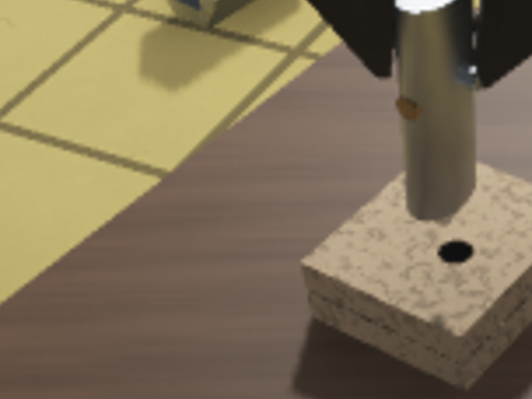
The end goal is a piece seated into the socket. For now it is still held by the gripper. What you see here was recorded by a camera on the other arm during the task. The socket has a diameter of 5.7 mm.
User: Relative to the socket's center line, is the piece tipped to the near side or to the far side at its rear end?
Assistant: Near side
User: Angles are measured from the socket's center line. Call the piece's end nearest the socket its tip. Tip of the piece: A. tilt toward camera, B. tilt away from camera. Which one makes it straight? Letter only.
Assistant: A
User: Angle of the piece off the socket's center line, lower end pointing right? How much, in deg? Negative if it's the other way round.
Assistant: -2
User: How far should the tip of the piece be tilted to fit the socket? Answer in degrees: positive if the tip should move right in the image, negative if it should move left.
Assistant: +2°
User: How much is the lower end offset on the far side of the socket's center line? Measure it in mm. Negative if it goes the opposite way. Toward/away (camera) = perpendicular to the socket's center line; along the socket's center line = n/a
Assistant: -2.5
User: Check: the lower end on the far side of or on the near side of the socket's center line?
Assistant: Near side
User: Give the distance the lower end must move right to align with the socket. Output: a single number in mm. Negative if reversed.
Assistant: 1.5
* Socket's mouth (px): (456, 252)
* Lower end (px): (442, 221)
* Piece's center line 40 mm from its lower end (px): (434, 9)
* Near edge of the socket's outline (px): (457, 264)
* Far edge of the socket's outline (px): (454, 240)
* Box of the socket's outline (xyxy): [438, 240, 474, 264]
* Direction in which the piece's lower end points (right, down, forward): [0.00, 0.59, 0.81]
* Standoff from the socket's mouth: 8.7 mm
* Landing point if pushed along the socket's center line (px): (447, 263)
